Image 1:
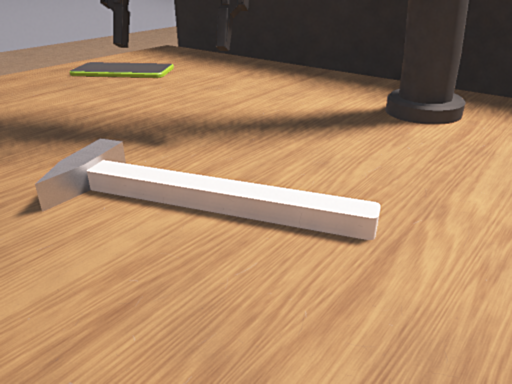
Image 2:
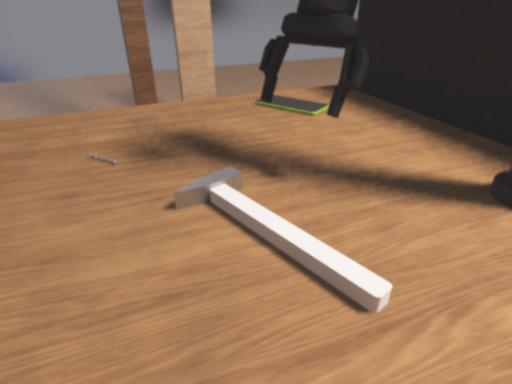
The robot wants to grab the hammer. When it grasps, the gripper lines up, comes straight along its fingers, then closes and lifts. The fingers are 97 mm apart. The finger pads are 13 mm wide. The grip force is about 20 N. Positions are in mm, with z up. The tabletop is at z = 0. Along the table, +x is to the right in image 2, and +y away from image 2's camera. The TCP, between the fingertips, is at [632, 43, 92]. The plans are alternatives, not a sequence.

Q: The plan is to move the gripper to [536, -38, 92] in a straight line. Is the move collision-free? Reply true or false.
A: true

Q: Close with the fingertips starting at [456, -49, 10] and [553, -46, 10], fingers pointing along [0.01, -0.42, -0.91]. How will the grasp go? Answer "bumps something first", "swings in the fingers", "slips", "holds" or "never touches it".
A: bumps something first

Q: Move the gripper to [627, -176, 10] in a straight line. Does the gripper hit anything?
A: Yes

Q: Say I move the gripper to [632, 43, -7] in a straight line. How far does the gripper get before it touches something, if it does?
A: About 89 mm
